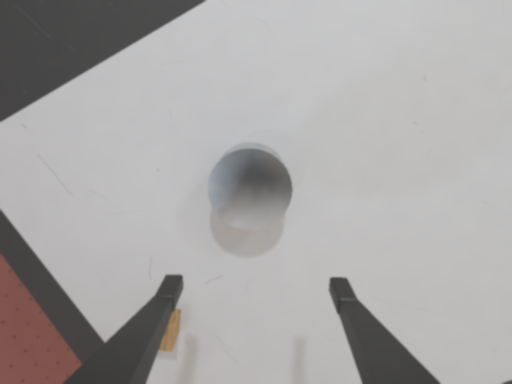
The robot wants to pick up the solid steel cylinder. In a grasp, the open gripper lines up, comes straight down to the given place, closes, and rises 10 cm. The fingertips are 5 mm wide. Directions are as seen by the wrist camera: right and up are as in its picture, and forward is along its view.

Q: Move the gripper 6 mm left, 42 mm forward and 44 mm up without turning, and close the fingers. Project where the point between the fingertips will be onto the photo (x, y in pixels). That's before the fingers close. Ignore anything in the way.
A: (245, 187)

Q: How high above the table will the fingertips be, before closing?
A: 21 mm

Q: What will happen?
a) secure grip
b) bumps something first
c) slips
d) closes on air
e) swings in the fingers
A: a
